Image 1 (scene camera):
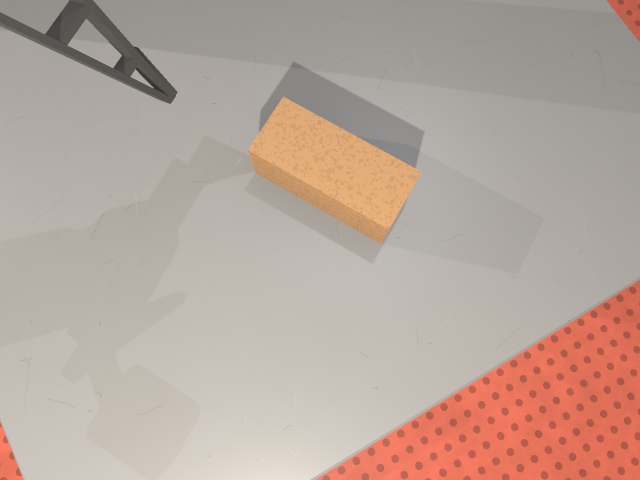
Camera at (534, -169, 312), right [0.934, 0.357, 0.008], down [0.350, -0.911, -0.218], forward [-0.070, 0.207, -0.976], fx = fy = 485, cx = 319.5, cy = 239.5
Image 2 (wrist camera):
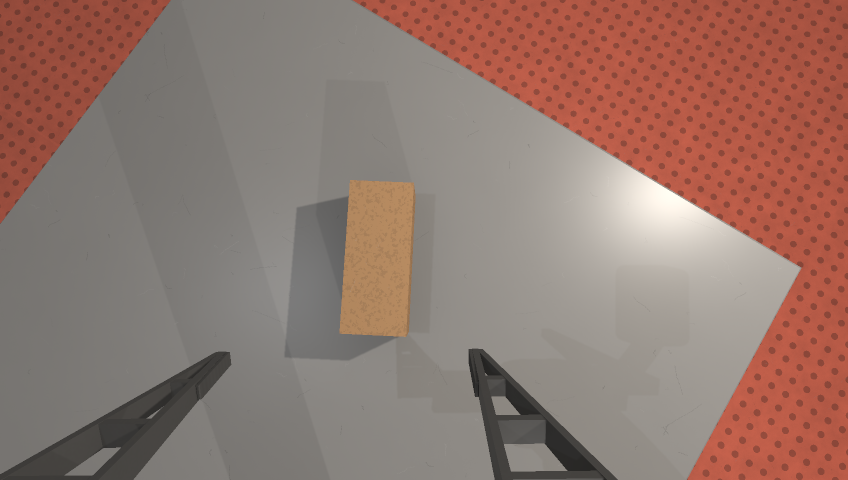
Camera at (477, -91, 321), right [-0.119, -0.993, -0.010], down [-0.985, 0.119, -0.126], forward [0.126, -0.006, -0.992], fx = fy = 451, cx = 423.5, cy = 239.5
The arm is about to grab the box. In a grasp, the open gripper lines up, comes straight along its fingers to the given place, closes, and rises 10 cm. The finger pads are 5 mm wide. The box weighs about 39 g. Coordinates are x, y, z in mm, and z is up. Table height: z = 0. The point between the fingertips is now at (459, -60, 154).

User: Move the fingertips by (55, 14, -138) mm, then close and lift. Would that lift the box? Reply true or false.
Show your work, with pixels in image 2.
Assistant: Open fingertips: (293, 251) and (419, 249)
Their height above the table: 16 mm
Way in: clear.
The fingers overlap it by 26 mm from their tips.
Width at the pads: 40 mm
Once gripped, the pads press on it head-on.
Weight: about 39 g
Center of mass: (380, 259)
The pads can hold that.
Answer: true

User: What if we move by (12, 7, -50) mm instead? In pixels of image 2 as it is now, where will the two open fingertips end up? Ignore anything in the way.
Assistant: (260, 319) and (441, 317)

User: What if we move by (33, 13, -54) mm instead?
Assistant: (247, 278) and (422, 275)
